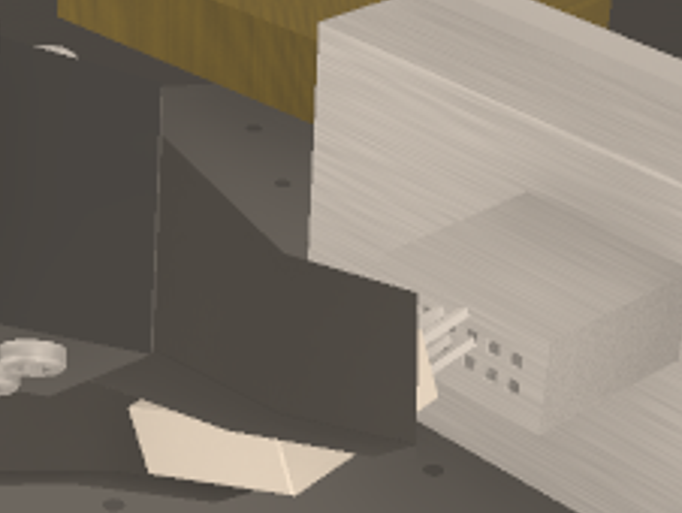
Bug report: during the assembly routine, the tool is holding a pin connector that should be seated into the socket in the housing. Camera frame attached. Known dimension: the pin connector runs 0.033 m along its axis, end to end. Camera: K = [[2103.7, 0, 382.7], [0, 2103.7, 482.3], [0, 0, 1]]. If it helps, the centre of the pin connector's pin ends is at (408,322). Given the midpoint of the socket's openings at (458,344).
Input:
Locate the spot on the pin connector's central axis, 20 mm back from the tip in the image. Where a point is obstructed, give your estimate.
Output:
(292,396)
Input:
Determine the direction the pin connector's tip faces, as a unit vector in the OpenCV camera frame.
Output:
[0.63, -0.45, 0.63]
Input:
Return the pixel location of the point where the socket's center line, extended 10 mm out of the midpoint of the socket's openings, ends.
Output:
(399,372)
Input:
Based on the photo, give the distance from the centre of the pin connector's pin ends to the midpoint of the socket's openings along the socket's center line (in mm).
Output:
9.2 mm
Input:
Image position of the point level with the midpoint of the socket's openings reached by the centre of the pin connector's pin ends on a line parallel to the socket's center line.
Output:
(463,296)
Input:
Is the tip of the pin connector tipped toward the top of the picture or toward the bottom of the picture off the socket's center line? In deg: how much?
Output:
up, 5.7 degrees
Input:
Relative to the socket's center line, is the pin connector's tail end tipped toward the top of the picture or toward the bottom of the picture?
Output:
down
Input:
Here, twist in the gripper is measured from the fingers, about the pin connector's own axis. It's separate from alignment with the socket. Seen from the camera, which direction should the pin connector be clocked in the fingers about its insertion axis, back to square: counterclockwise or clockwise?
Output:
counterclockwise
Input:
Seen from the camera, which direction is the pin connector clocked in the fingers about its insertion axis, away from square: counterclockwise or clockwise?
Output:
clockwise
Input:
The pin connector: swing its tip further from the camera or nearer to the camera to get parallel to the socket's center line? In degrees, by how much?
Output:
nearer, 1.9 degrees
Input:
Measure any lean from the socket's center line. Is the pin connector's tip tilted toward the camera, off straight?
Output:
No.
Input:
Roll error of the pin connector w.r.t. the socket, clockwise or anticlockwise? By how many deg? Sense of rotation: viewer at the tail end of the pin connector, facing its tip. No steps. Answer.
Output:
anticlockwise, 19.4 degrees
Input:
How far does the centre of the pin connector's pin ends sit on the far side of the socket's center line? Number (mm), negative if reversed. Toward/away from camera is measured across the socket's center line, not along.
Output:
-4.3
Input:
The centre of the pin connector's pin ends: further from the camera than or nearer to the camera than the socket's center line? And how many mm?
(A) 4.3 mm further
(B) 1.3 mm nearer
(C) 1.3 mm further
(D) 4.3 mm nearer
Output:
D
